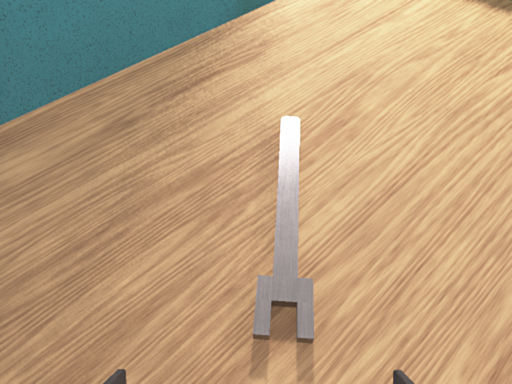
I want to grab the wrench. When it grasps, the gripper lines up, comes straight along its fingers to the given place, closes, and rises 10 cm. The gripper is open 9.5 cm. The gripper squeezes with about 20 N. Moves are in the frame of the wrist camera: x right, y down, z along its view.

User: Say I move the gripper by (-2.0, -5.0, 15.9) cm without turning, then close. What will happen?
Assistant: A finger hits the wrench on the way in.

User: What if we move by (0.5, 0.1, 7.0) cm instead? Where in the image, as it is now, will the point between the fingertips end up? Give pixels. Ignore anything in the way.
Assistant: (266, 313)

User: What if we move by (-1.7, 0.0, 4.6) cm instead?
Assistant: (222, 328)
